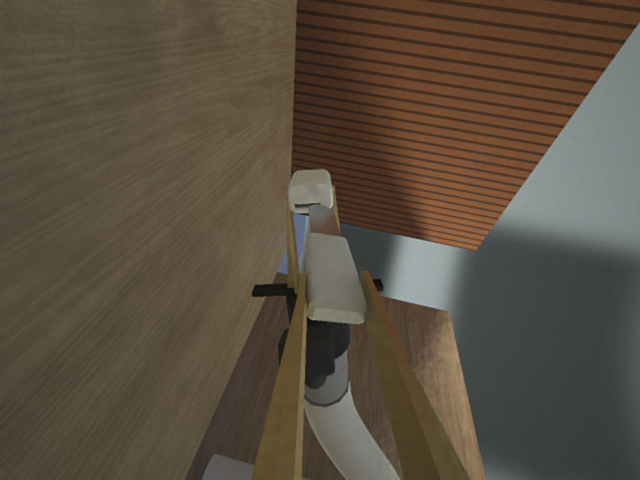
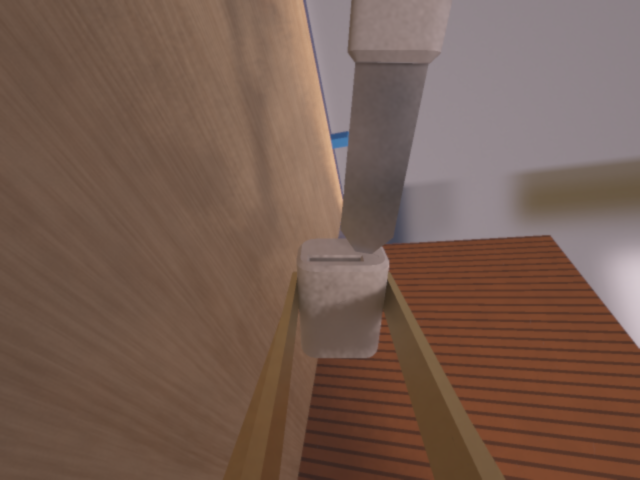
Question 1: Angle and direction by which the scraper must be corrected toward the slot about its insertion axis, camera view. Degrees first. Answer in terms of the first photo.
14.1° counterclockwise

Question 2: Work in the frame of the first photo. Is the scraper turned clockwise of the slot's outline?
Yes.

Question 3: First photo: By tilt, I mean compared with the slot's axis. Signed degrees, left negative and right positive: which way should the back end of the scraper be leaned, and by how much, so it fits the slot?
-3.0°

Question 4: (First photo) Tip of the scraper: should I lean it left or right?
Right.

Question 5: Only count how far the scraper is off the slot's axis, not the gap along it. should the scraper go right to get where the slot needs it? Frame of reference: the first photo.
no

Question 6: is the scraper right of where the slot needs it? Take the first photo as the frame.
yes

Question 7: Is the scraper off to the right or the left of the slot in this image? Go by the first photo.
The right

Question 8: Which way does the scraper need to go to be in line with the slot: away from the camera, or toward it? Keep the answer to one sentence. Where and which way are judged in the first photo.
It needs to go away from the camera.

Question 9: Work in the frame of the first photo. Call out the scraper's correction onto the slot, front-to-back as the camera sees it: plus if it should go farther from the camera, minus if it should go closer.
+1.5 mm

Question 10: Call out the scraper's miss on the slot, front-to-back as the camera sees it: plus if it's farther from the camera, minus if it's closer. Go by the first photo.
-1.5 mm

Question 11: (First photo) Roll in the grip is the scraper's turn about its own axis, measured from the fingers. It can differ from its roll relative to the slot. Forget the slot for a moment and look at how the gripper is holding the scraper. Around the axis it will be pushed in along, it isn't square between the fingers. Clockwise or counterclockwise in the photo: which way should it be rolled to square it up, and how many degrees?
counterclockwise, 11.4 degrees

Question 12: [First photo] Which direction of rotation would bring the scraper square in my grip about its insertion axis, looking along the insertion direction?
Counterclockwise

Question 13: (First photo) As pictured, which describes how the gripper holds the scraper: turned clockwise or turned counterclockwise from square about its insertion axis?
It's held turned clockwise from square.
